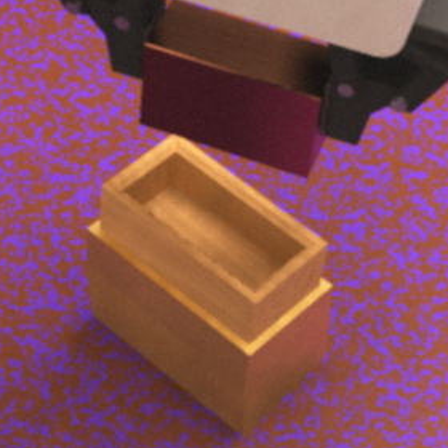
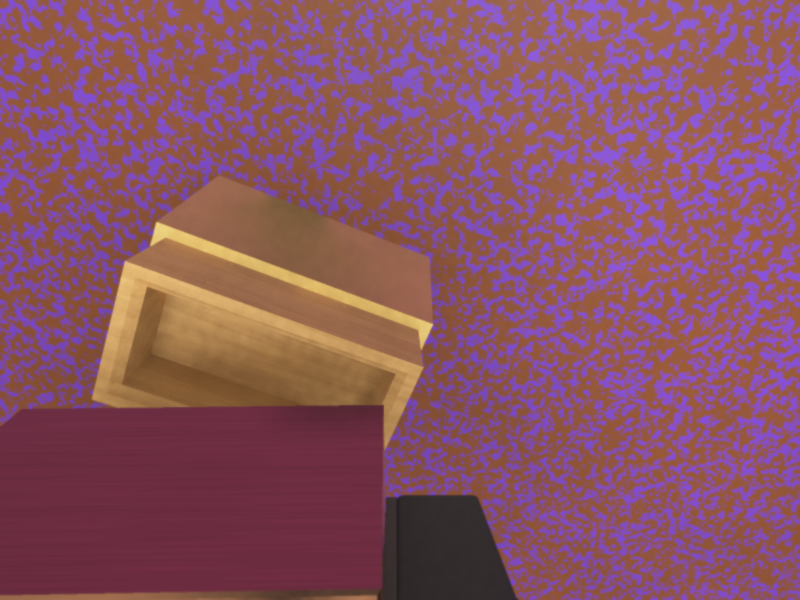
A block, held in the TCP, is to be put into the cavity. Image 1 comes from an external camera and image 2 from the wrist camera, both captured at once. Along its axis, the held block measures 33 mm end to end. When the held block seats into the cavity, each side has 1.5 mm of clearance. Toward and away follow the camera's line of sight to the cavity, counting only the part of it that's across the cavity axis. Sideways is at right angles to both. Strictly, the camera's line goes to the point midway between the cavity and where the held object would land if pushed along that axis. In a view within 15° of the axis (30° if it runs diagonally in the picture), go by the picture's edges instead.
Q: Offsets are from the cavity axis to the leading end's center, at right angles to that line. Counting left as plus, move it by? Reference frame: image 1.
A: 3.1 mm
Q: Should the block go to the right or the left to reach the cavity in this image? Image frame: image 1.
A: The left
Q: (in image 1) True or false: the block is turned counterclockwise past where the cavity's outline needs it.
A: True
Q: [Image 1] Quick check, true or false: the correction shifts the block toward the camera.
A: True
